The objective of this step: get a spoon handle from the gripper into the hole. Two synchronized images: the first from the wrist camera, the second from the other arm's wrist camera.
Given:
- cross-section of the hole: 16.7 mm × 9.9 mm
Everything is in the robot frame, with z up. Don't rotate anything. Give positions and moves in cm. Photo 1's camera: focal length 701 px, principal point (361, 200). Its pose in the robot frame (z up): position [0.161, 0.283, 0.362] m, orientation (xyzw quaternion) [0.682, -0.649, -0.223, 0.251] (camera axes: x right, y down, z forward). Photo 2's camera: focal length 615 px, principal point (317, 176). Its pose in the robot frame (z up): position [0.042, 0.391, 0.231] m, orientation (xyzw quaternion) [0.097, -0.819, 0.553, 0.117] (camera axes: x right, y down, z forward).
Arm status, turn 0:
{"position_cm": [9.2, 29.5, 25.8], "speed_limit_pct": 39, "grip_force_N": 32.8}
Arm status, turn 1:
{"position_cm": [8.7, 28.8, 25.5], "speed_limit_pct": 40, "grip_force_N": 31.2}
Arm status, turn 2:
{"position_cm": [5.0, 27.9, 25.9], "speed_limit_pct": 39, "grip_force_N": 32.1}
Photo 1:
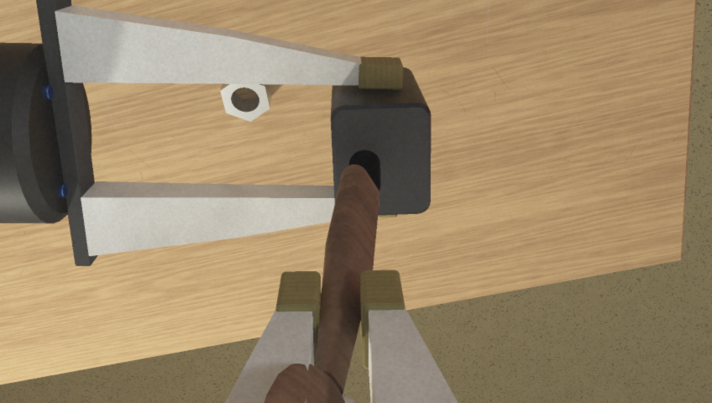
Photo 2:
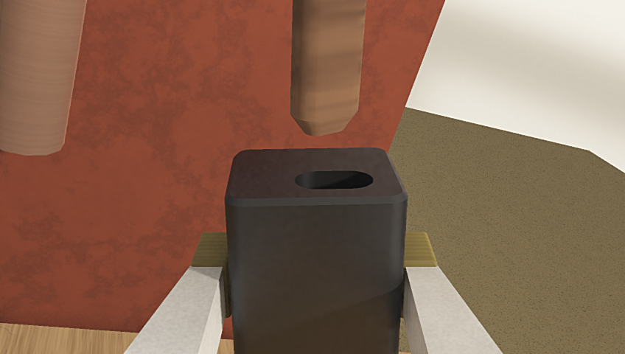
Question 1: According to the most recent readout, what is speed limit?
39%
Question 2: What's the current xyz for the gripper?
[5.0, 27.9, 25.9]
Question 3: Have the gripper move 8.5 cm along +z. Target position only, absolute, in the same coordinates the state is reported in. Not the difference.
[5.0, 27.9, 34.4]
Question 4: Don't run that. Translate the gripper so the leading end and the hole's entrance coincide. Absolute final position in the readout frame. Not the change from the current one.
[4.5, 27.7, 24.9]
